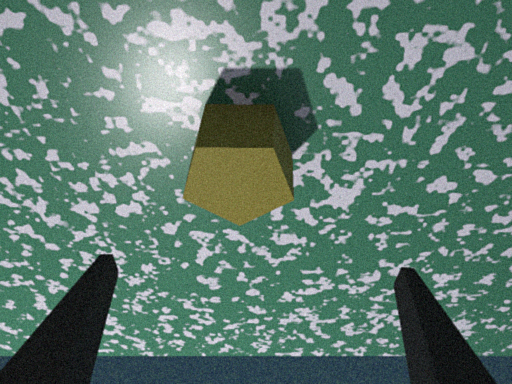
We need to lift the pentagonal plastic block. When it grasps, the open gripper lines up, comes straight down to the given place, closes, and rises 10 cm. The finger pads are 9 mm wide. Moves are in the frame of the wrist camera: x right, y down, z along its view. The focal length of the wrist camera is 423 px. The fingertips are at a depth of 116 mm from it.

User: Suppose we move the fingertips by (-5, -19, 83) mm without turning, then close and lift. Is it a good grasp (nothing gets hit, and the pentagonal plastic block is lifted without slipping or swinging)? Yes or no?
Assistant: No

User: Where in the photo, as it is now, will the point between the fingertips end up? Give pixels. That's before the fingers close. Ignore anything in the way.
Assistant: (245, 195)

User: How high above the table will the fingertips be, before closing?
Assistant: 11 mm
